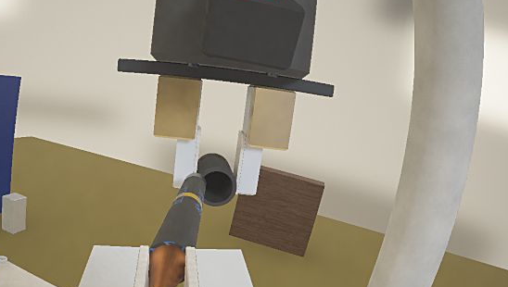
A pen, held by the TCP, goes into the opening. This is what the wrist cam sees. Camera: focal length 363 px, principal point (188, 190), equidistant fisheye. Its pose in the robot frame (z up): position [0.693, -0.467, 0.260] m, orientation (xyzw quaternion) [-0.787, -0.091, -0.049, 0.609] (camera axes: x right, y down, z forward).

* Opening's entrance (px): (216, 187)
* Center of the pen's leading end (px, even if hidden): (195, 183)
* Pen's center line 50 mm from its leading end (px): (185, 211)
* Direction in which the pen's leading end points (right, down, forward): [0.08, -0.20, 0.98]
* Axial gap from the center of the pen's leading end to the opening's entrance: 5 mm
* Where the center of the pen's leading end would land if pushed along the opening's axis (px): (194, 179)
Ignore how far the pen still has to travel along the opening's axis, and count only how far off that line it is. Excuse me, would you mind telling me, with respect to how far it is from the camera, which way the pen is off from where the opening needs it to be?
Too near the camera
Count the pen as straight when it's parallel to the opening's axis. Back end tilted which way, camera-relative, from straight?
Toward the camera.
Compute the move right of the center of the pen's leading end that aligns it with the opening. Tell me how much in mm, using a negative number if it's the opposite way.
9
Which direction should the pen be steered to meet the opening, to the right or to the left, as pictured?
It should be steered to the right.
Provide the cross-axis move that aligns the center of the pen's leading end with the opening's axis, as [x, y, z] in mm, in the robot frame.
[10.5, 1.2, -1.7]
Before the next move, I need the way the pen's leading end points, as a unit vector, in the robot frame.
[0.00, 1.00, -0.04]
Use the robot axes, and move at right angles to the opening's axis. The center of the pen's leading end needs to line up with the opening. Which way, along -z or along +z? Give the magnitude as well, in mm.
-z, 2 mm
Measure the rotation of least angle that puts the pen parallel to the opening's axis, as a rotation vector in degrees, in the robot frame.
[6, 0, 6]
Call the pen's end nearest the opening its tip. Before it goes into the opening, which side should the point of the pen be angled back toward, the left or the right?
It should be angled back toward the left.
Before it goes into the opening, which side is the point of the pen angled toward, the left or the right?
It's angled toward the right.
